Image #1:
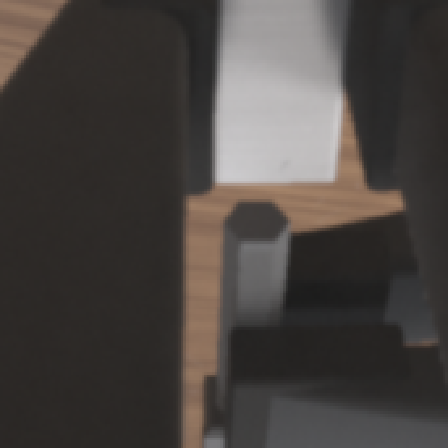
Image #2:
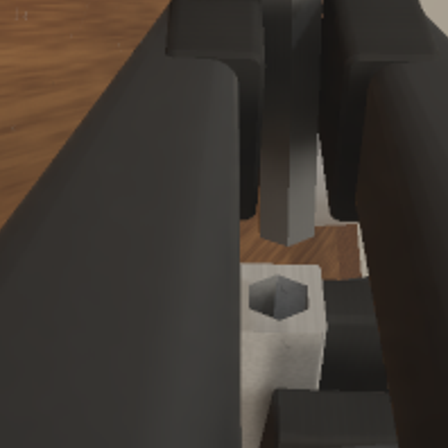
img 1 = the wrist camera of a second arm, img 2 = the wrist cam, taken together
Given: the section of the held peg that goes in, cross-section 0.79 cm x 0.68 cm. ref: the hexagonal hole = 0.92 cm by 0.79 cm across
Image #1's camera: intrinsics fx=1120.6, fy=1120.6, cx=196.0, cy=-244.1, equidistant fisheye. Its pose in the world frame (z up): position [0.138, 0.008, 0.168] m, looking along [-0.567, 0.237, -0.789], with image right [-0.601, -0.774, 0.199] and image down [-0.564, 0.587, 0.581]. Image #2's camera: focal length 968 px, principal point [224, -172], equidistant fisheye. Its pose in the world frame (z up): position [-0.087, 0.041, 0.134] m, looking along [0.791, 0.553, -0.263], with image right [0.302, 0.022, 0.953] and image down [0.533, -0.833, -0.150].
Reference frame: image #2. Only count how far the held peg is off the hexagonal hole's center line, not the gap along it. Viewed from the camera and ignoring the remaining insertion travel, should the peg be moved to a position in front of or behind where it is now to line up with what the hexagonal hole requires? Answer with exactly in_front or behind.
in_front

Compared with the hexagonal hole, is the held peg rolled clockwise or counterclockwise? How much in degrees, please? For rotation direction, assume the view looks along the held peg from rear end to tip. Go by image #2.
0°

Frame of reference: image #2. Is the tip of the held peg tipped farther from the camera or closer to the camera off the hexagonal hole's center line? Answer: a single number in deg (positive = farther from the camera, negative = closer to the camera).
0

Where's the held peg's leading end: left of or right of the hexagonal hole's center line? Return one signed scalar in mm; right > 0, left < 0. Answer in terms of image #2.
0

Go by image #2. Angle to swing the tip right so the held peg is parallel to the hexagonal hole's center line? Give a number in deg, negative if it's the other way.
-3

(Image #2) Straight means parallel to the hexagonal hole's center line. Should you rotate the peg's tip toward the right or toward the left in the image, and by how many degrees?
Toward the left, 3°
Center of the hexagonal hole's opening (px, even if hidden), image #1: [271, 146]
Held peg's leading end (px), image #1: [256, 221]
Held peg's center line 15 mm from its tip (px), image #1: [251, 298]
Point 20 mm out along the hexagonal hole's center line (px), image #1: [264, 265]
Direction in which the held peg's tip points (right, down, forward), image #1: [0.01, -0.91, -0.41]
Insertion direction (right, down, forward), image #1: [0.00, -0.93, -0.37]
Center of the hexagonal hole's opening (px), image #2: [278, 297]
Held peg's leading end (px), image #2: [286, 227]
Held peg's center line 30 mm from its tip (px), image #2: [289, 23]
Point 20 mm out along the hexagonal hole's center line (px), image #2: [288, 182]
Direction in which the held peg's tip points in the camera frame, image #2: [0.02, 0.96, 0.28]
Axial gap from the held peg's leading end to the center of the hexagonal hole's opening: 12 mm
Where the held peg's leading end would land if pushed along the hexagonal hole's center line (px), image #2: [280, 290]
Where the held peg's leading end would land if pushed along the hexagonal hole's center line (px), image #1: [260, 148]
